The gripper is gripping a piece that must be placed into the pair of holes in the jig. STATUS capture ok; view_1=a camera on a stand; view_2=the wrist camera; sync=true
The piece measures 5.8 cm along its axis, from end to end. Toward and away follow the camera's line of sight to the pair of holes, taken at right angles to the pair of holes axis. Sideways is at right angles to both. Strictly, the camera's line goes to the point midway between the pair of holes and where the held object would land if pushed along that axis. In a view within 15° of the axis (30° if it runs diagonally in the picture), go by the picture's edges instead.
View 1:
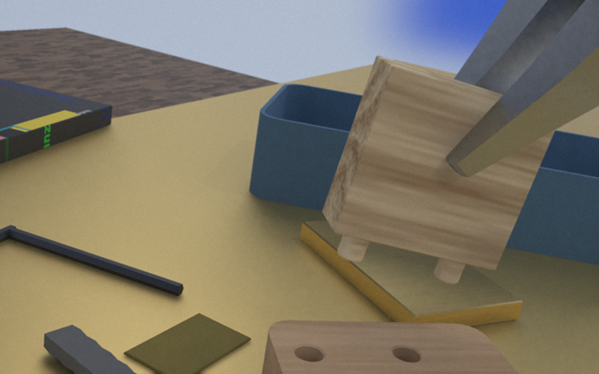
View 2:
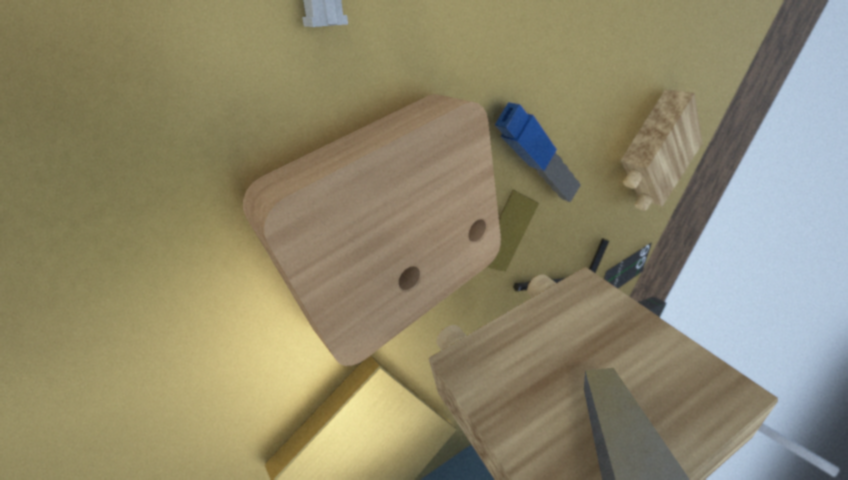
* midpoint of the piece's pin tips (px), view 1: (398, 268)
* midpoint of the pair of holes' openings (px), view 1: (358, 353)
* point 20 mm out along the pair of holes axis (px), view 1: (370, 296)
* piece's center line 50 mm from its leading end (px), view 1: (458, 112)
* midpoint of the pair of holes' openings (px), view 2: (445, 254)
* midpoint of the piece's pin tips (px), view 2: (493, 308)
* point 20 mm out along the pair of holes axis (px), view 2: (486, 280)
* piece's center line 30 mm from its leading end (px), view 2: (569, 384)
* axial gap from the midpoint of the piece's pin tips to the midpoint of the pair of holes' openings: 29.8 mm
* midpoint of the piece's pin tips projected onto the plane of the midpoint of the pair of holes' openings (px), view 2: (430, 264)
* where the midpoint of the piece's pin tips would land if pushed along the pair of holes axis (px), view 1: (379, 353)
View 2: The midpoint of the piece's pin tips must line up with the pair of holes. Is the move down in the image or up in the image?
up
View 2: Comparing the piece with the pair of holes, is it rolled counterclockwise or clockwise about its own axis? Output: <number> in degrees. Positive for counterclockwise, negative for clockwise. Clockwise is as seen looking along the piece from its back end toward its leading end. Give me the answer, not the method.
-1.9
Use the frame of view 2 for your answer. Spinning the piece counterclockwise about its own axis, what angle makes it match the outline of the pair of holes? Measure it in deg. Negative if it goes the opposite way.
1.9
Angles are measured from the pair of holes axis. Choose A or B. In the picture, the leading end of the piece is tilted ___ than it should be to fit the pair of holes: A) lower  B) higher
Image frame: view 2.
B
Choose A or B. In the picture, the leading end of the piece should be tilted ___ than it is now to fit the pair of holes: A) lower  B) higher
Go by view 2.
A
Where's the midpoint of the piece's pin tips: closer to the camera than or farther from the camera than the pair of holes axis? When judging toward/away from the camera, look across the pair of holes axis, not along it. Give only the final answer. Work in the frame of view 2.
closer
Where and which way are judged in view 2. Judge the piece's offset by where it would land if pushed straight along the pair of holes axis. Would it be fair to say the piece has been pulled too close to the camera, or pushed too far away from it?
pulled
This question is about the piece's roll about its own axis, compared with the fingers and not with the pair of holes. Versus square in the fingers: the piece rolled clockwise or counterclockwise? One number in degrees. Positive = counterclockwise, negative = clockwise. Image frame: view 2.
-2.0
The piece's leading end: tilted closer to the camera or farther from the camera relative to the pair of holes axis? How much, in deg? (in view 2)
farther, 4.5°
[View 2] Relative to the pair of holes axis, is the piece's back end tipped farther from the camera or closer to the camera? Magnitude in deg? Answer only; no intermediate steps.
closer, 4.5°
